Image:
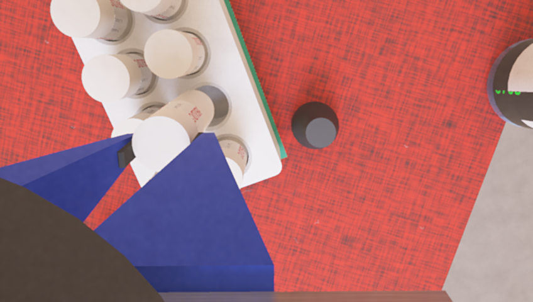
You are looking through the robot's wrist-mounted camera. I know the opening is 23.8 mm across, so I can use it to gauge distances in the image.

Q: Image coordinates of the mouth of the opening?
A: [207, 106]
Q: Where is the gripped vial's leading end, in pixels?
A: [194, 109]
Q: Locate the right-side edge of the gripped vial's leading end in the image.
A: [212, 109]
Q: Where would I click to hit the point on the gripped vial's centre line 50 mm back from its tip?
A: [174, 130]
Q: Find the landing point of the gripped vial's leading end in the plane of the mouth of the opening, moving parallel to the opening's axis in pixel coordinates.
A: [196, 108]
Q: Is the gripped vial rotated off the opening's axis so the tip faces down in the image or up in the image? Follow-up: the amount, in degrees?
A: Up, 2°
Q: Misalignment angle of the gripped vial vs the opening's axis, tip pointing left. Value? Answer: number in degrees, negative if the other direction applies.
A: 0
